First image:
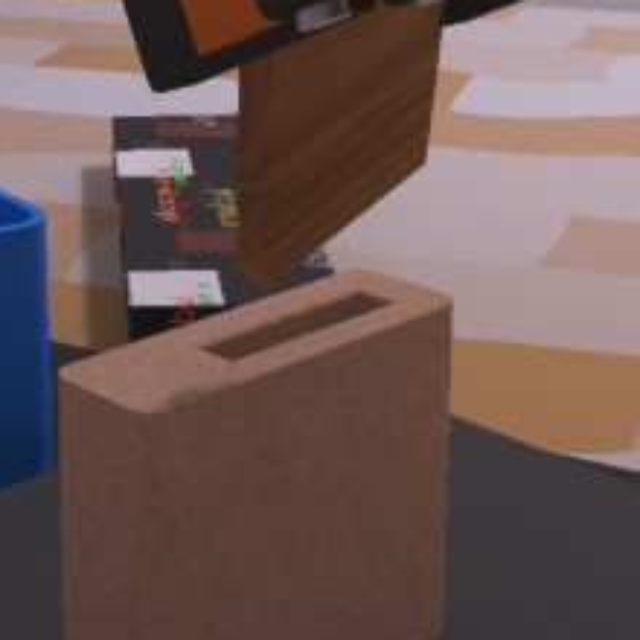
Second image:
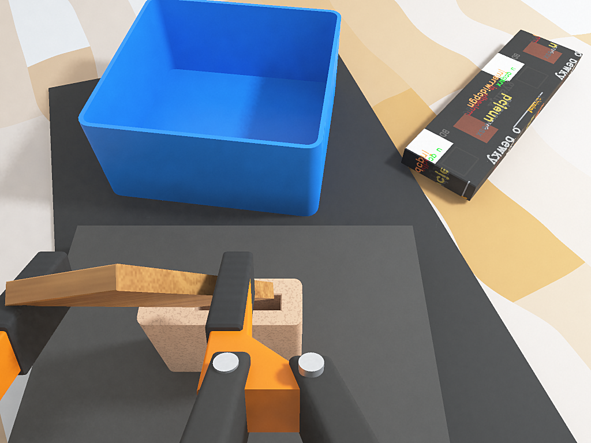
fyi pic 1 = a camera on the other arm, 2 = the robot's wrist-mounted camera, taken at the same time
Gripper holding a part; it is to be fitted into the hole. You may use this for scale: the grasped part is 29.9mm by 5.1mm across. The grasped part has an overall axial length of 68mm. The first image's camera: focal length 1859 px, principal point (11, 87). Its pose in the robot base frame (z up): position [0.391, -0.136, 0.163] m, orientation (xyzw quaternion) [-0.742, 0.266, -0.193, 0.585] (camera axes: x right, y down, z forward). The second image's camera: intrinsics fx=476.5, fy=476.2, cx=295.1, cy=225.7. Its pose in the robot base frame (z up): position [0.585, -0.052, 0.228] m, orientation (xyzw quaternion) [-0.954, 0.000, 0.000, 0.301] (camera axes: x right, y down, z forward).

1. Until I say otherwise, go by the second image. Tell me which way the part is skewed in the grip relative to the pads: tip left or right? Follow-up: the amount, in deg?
right, 23°
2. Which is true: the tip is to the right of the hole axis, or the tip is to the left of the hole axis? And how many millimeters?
left, 1.2 mm
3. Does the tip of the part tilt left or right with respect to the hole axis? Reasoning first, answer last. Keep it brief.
Tip at (232, 295)
50 mm back along its center line: (122, 289)
If it were straight, that would be at (210, 200)
The difference has a component of 104.8 px left
At about 4.37 px/mm, that's 104.8 / 4.37 = 24.0 mm
Its top leans asin(24.0 / 50) = 29° that way, so its tip points right
Answer: right
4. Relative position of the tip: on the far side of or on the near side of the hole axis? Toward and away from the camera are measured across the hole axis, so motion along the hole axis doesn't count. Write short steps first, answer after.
The second image: tip at (232, 295), hole at (237, 302)
The first image: tip at (332, 215), hole at (297, 323)
Let g be the gap along the axis, d the offset away from the second image's camera, and s the offset to the right in the second image
s ≈ -1.2 mm
In the second image it looks 2.5 mm out along the axis: 0.45 g + 0.89 d + 0.01 s = 2.5
In the first image it looks 14.0 mm out along the axis: 0.93 g + 0.17 d + 0.32 s = 14.0
Solving: g = 16.5 mm, d = -5.5 mm
Answer: near side
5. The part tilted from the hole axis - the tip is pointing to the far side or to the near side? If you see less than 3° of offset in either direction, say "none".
far side
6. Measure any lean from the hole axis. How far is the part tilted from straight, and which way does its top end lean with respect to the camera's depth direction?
18 degrees, top end toward the camera
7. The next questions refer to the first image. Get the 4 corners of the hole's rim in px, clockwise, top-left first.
(198, 346), (358, 290), (392, 302), (231, 360)
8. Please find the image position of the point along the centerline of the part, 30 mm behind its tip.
(344, 56)
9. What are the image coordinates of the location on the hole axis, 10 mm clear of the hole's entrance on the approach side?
(298, 252)
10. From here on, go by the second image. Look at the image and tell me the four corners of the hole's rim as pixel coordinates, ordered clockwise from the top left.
(195, 294), (280, 294), (280, 309), (193, 309)
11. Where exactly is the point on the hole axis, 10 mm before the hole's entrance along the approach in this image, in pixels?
(234, 289)
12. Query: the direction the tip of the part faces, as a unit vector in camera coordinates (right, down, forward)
[0.39, 0.16, 0.91]
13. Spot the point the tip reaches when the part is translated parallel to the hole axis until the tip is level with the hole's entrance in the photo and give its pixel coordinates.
(237, 316)
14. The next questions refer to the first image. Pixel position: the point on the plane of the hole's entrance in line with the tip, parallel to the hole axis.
(330, 334)
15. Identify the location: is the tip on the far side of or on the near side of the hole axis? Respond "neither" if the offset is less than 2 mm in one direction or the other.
near side
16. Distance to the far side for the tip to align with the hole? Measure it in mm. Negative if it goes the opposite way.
+3.5
